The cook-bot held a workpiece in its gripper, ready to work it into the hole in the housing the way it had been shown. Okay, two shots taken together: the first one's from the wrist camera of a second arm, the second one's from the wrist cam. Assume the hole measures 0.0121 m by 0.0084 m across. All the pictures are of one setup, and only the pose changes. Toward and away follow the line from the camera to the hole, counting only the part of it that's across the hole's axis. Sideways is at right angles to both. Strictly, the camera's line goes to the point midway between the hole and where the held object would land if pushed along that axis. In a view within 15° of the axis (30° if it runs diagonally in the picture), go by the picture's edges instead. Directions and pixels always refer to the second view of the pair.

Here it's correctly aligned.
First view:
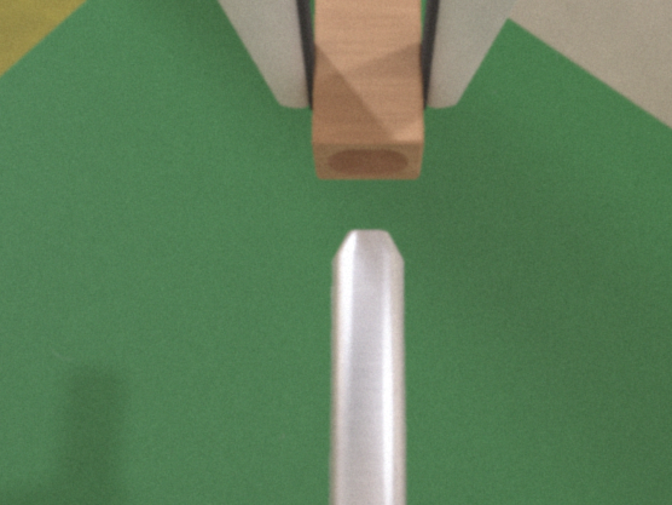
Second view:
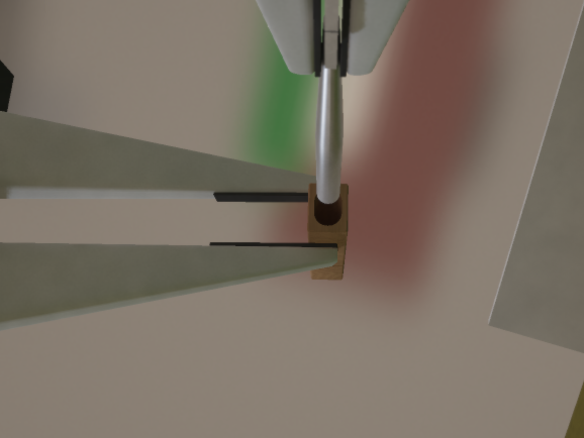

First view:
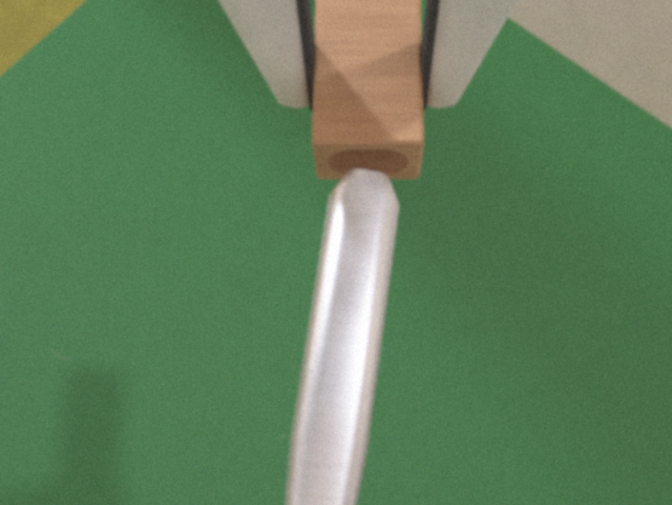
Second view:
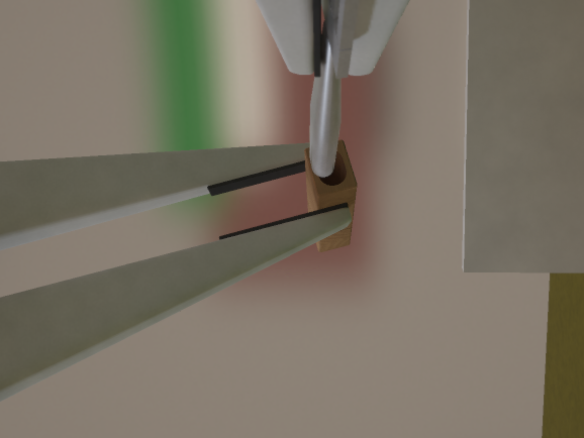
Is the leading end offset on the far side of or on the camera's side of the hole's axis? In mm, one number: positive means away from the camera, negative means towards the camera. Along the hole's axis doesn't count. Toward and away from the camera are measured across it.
-0.8

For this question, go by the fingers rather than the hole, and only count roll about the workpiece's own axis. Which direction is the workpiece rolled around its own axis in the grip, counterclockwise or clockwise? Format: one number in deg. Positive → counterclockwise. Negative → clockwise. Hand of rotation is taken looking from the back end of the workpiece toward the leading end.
11

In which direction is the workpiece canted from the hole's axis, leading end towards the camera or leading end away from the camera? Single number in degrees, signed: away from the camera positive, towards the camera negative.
7

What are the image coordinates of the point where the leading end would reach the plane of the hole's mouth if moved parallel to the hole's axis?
[321, 169]

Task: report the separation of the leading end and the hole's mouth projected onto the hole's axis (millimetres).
3.5

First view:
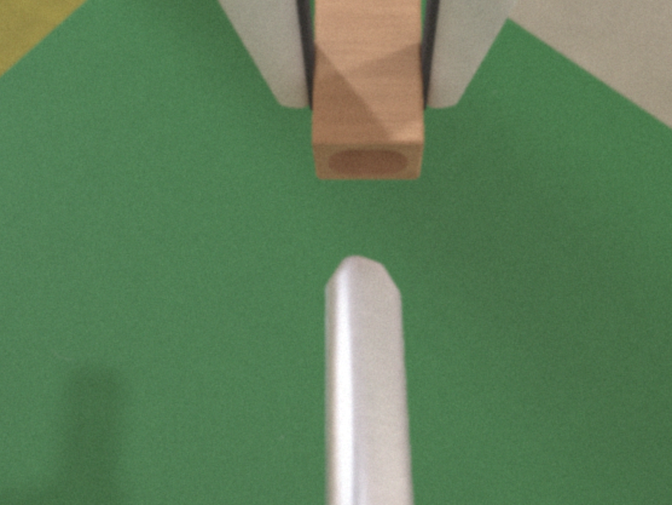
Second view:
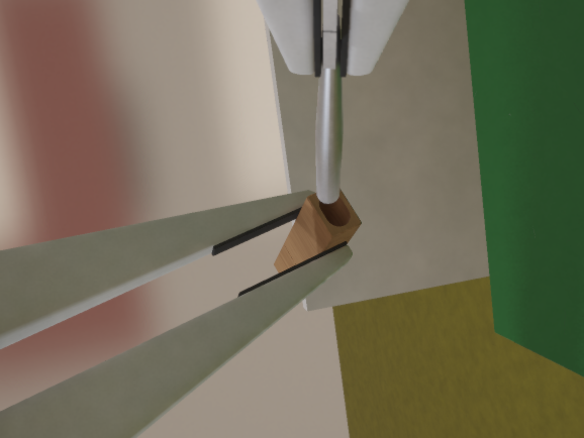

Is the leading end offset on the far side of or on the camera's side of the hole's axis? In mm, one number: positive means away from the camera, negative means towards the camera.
-8.2

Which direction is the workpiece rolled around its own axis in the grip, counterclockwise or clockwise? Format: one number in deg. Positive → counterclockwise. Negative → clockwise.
-1

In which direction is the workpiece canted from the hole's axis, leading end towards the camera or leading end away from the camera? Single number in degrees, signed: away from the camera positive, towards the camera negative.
13

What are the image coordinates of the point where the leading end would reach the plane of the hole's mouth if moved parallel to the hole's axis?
[311, 222]

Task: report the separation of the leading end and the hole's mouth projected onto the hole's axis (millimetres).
19.6

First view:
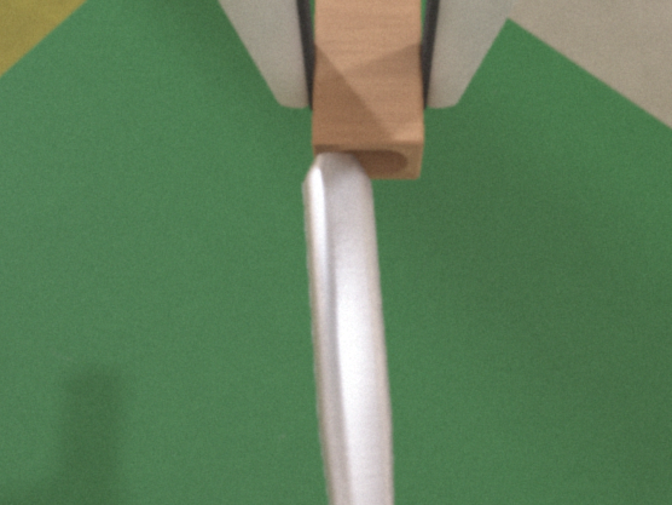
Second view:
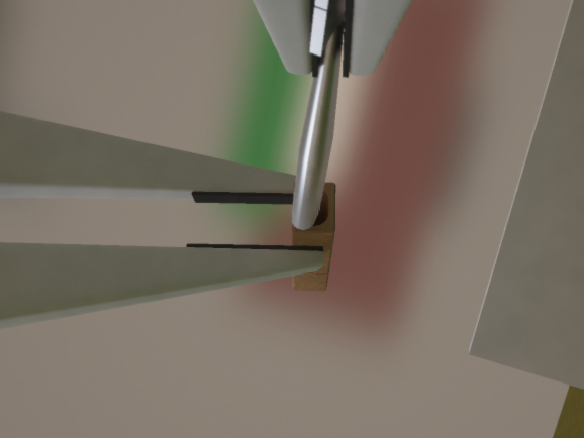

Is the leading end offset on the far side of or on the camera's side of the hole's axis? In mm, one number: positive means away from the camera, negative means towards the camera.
-4.8

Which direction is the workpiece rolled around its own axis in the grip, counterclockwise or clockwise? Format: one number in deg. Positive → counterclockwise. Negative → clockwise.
-21

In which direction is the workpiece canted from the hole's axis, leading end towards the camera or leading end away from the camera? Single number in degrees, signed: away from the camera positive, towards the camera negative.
-5

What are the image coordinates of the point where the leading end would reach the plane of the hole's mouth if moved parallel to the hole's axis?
[304, 221]

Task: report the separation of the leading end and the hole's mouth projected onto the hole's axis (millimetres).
0.6

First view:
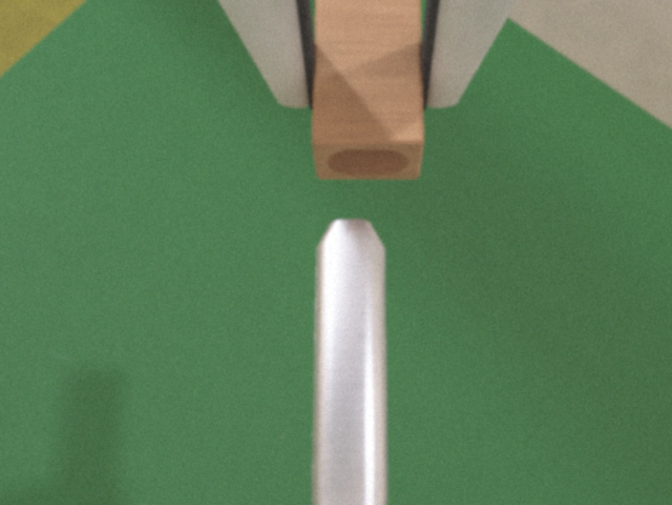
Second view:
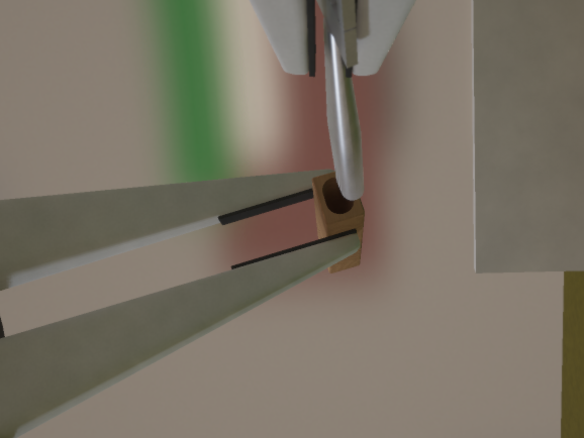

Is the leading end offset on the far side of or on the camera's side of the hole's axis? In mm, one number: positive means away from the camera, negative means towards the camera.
-1.6

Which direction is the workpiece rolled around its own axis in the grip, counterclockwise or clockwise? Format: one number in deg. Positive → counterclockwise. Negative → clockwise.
22

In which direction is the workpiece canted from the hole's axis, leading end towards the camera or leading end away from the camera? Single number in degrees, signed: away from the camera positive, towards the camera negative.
1

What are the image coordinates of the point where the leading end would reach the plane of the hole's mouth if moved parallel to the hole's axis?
[350, 200]

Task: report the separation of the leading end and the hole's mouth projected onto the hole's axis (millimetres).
8.7

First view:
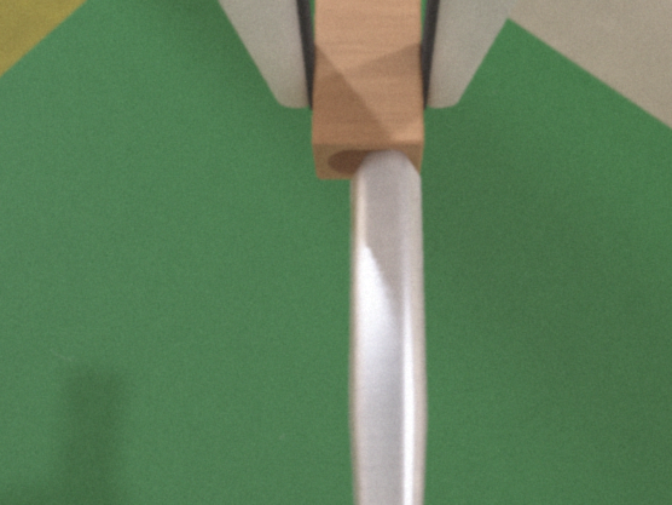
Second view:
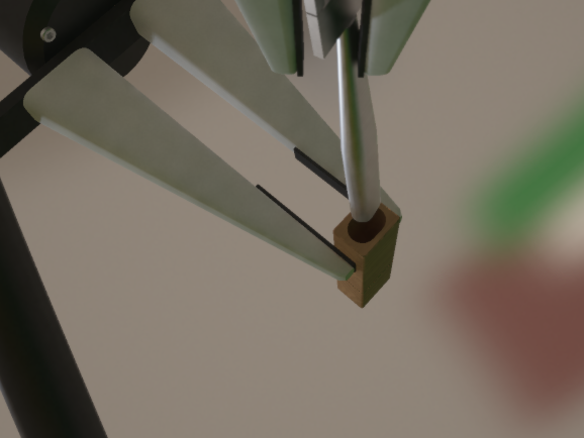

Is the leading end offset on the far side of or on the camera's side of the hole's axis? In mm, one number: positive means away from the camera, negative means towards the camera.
3.4

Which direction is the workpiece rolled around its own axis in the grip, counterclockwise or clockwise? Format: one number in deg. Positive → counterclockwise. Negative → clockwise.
-30

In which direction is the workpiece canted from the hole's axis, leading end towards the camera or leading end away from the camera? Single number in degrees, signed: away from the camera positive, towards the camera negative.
-3

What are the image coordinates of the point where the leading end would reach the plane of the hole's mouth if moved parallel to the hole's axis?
[366, 213]

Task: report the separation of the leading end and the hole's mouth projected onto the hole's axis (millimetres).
0.3
